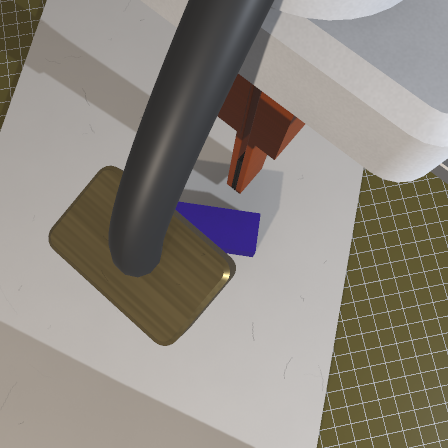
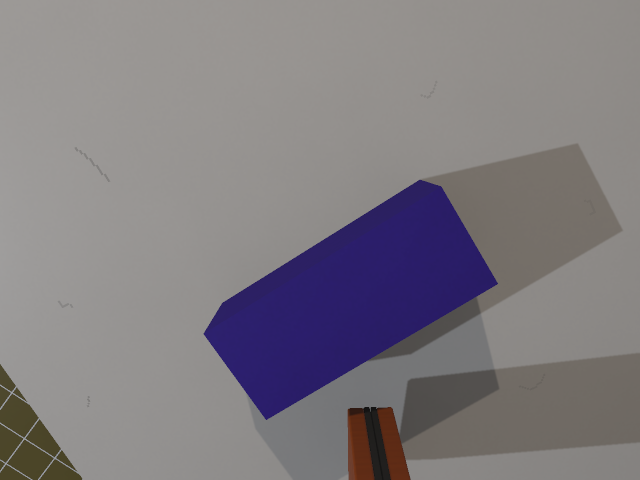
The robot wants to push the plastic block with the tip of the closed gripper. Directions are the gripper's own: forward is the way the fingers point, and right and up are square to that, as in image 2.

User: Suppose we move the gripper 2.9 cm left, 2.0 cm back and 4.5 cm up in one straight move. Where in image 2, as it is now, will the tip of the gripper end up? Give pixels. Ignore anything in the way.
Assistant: (204, 298)

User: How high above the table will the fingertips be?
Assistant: 3.1 cm

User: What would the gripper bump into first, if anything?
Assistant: The plastic block
